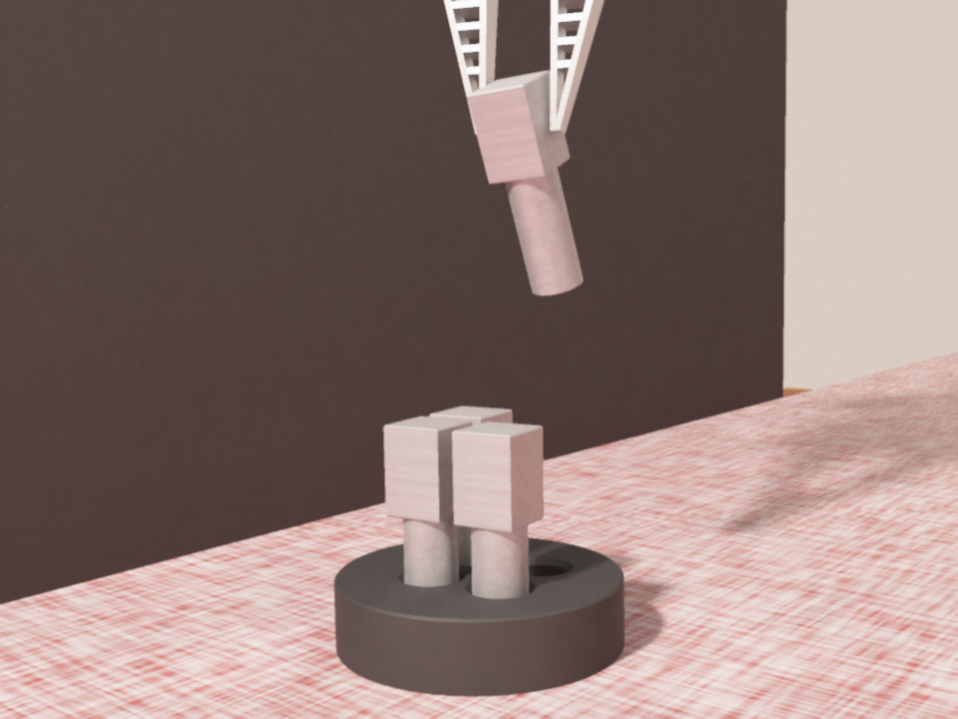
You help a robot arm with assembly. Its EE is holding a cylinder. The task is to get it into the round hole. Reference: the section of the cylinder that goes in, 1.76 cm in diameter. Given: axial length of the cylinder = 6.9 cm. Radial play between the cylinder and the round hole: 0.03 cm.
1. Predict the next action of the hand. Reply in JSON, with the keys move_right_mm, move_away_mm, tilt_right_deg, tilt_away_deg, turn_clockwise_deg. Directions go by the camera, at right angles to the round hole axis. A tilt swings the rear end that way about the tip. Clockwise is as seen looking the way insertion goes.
{"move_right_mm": -7.0, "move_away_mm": -19.4, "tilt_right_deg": 12, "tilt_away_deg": 16, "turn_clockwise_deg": 0}
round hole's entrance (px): (539, 566)
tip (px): (557, 285)
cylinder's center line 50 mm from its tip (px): (522, 141)
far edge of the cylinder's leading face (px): (555, 277)
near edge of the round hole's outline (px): (539, 574)
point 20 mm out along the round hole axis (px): (539, 507)
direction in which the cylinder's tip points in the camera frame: [0.25, 0.90, 0.35]
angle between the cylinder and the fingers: 27.5 deg
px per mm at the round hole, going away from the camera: 0.9
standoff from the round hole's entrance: 91.7 mm
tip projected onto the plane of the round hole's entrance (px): (560, 550)
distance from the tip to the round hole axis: 20.7 mm
